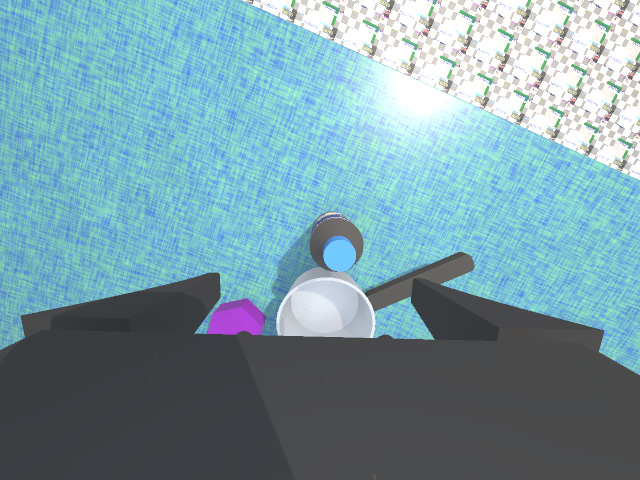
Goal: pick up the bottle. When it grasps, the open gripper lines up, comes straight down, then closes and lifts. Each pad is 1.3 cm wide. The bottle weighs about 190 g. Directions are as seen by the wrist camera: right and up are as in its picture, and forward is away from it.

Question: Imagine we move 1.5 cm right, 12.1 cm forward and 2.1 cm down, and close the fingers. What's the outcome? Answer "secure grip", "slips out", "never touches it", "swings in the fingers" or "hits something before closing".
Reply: never touches it

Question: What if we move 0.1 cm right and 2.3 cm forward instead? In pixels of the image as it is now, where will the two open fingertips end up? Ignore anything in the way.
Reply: [238, 277] and [399, 282]

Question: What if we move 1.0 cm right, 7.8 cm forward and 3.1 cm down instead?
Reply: [270, 306] and [388, 309]

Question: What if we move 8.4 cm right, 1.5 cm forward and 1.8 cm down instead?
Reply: [381, 313] and [552, 317]

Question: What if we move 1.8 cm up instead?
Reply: [220, 248] and [411, 253]
